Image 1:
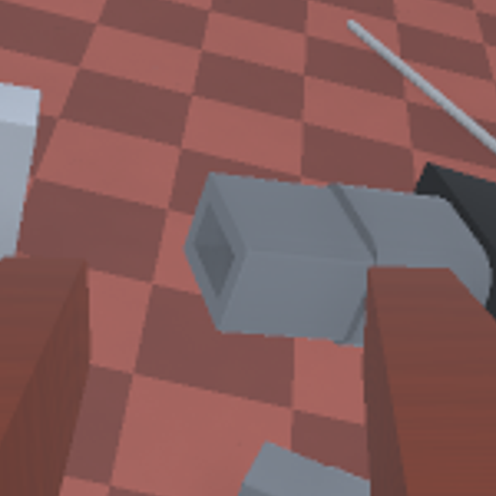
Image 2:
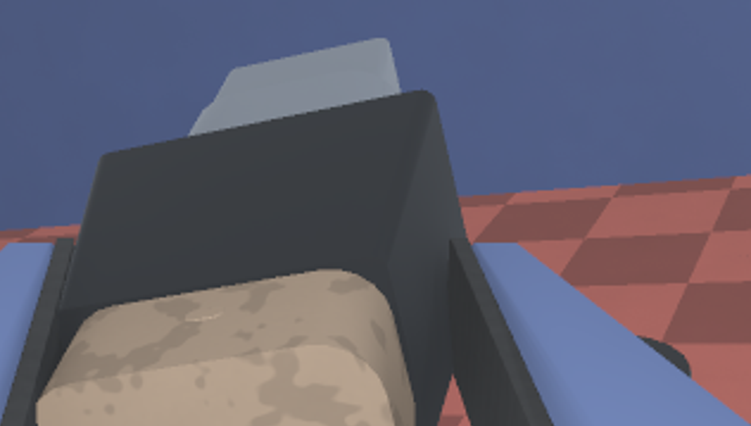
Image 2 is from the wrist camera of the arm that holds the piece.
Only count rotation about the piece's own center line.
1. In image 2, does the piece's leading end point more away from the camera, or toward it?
away

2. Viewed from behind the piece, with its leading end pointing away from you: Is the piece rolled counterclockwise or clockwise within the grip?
counterclockwise

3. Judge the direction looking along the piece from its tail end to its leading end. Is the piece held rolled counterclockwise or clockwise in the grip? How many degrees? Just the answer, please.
counterclockwise, 15 degrees

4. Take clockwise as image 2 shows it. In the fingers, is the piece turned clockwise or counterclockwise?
counterclockwise
